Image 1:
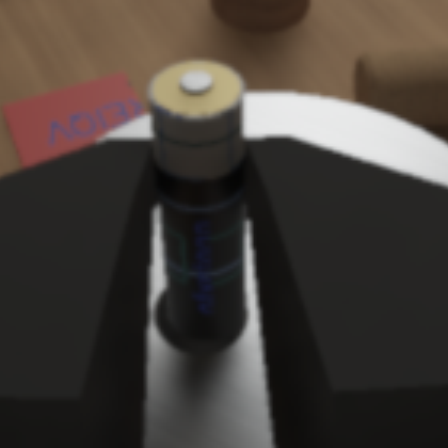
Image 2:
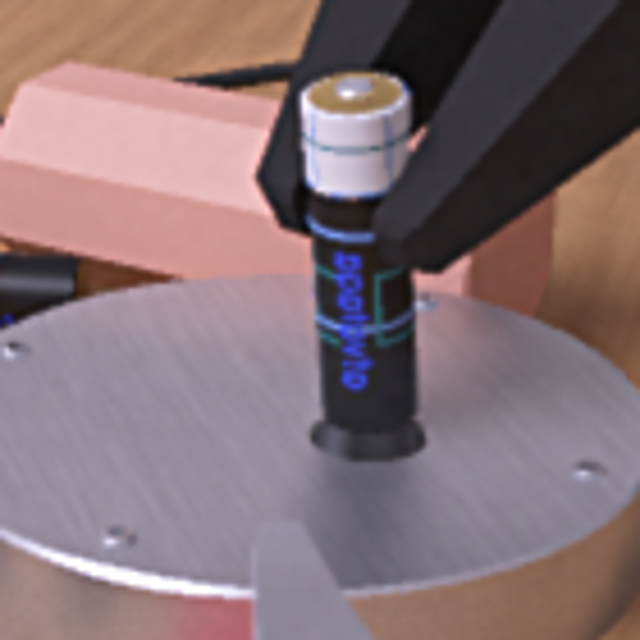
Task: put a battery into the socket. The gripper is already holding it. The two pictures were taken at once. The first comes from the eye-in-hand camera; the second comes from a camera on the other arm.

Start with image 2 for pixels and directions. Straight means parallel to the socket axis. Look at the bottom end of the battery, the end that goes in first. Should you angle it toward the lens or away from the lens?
toward

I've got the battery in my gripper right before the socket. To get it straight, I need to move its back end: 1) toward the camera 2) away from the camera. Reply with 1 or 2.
2

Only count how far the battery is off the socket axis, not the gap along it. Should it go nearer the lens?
Yes

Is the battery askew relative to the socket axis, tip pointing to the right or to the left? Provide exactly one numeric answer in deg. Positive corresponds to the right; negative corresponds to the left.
4

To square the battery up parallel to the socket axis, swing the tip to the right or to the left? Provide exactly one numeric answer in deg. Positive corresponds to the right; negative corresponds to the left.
-4

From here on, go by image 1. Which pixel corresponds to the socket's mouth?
[200, 313]

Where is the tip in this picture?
[207, 311]

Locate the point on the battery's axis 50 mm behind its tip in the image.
[196, 87]

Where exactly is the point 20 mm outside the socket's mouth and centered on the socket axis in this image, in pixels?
[198, 249]

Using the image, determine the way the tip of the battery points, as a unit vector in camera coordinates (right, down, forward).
[-0.04, 0.80, 0.60]

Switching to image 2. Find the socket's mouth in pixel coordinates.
[369, 435]

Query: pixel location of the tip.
[370, 409]

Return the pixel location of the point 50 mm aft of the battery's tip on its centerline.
[354, 93]

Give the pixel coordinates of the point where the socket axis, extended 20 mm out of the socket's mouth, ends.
[373, 308]

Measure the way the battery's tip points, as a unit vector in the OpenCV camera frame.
[0.08, 0.81, 0.58]

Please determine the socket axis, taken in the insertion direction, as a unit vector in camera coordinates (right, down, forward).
[0.00, 0.88, 0.48]

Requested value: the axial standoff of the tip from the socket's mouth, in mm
3.2 mm

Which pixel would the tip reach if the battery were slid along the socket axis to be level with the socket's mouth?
[369, 429]

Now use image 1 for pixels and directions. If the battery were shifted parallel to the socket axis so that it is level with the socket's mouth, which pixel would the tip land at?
[207, 321]

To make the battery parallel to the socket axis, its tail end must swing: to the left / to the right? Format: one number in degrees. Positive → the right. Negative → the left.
1
